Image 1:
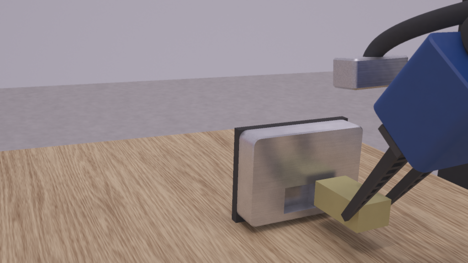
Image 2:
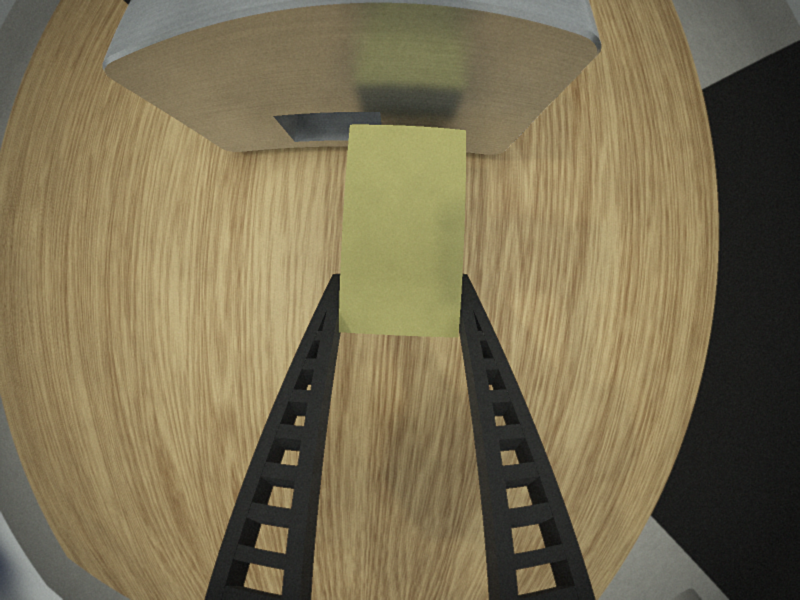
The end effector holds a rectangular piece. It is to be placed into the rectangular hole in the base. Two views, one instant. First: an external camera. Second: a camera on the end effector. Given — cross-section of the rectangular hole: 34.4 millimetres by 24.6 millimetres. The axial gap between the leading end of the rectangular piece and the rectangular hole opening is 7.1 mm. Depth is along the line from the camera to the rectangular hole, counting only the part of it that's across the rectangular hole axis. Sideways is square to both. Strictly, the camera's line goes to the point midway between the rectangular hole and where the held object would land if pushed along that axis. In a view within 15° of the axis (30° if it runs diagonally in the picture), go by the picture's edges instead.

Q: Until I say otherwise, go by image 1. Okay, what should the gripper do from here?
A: Move the rectangular piece 20 mm toward the bottom of the picture and 18 mm nearer to the camera. Then guide it straight in.
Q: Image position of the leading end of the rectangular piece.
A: (329, 190)
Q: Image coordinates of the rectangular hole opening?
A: (300, 198)
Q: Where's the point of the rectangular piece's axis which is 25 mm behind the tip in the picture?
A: (347, 200)
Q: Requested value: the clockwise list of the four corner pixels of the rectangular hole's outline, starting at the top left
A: (285, 188), (317, 182), (315, 207), (283, 214)
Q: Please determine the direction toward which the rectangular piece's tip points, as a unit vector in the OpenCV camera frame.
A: [-0.45, -0.25, 0.86]
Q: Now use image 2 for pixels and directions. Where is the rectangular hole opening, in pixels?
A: (331, 127)
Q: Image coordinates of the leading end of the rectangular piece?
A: (407, 140)
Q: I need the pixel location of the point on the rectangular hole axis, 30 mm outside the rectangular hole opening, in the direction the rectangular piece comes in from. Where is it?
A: (324, 211)
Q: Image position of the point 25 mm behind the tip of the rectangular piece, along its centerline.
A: (403, 216)
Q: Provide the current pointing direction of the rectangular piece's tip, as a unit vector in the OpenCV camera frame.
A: [0.05, -0.99, -0.10]
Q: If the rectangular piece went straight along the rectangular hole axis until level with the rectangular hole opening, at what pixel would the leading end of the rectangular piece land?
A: (408, 121)
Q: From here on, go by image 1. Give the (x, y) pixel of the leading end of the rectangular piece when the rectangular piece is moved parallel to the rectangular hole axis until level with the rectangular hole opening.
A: (325, 187)
